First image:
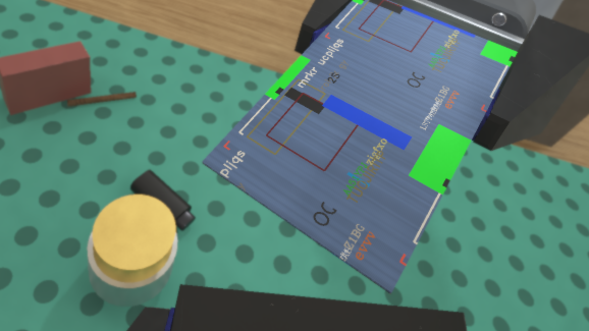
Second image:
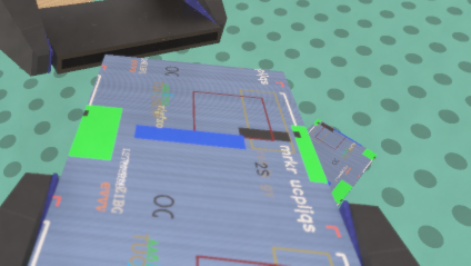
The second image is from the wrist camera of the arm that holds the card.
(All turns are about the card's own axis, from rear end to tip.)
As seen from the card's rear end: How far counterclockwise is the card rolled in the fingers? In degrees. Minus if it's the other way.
-1
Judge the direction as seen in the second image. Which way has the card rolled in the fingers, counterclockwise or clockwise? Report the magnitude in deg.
clockwise, 1°
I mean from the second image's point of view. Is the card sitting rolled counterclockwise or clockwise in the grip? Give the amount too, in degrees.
clockwise, 1°
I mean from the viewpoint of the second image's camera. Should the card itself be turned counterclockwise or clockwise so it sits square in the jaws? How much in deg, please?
counterclockwise, 1°
